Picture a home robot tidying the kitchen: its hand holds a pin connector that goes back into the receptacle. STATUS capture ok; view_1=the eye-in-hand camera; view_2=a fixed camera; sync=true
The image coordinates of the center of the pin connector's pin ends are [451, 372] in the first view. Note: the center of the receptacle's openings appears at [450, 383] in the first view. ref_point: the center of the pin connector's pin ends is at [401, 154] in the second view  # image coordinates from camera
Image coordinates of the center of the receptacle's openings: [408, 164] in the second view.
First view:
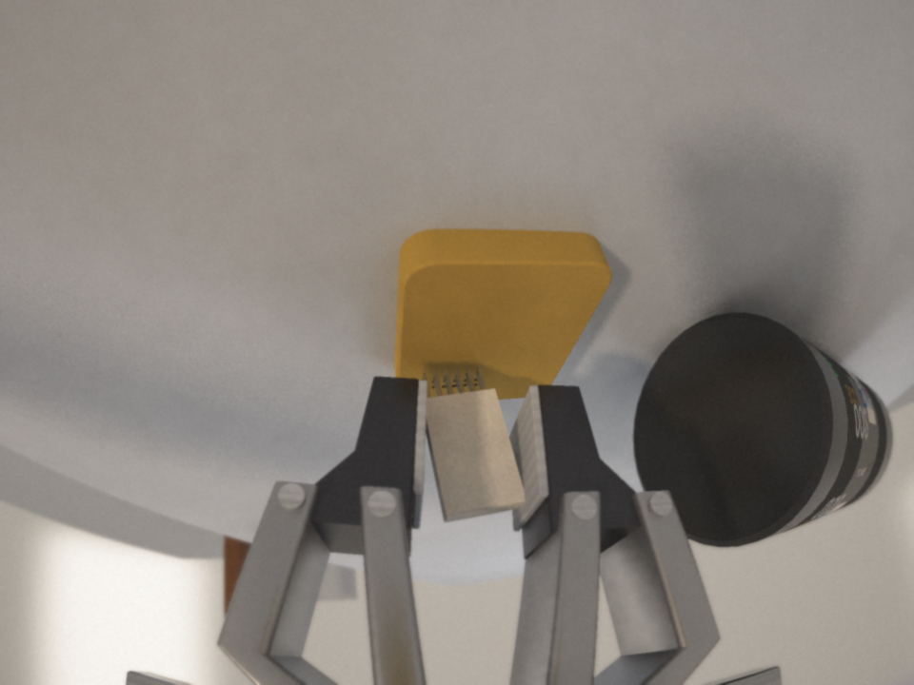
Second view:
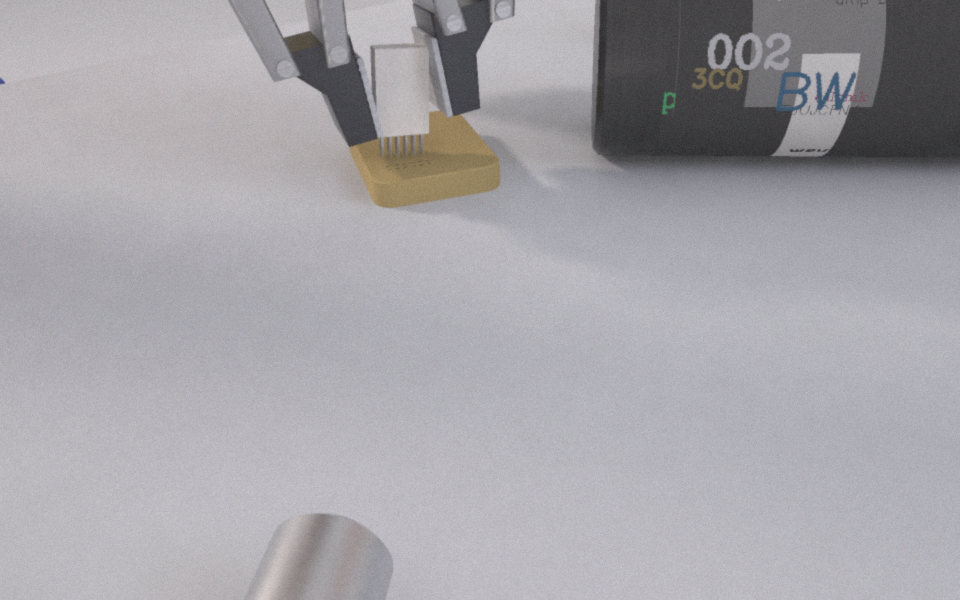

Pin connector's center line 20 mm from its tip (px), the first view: [470, 452]
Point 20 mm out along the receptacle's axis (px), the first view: [460, 461]
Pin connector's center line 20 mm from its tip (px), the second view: [400, 91]
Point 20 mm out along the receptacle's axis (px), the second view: [402, 101]
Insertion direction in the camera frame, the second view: [0.04, 0.84, 0.55]
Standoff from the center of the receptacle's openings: 0.8 mm
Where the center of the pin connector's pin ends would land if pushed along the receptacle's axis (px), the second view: [401, 156]
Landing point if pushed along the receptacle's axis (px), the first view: [450, 370]
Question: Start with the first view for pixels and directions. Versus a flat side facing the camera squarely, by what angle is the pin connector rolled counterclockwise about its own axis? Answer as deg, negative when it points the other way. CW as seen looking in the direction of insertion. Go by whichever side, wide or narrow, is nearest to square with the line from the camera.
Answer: -12
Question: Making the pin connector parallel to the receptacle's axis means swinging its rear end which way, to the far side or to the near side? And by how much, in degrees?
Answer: 1 deg to the far side
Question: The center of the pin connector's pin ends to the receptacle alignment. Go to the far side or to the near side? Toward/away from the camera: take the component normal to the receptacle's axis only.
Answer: Far side
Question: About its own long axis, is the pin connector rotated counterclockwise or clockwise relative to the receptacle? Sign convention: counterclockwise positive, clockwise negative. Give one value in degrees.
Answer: 2
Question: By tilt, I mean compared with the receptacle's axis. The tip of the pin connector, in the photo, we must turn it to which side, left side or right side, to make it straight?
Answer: right
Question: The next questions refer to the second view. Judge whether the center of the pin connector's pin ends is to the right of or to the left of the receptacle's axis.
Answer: Left
